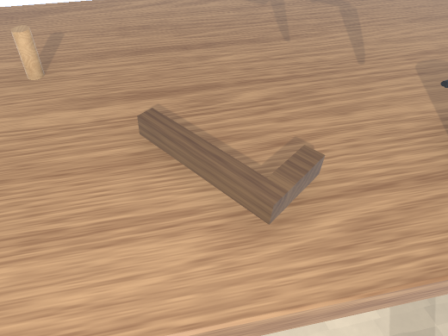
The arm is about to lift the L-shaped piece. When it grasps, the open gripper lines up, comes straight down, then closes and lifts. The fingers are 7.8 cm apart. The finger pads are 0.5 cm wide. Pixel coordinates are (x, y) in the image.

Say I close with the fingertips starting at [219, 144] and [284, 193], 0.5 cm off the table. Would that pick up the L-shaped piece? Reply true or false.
false
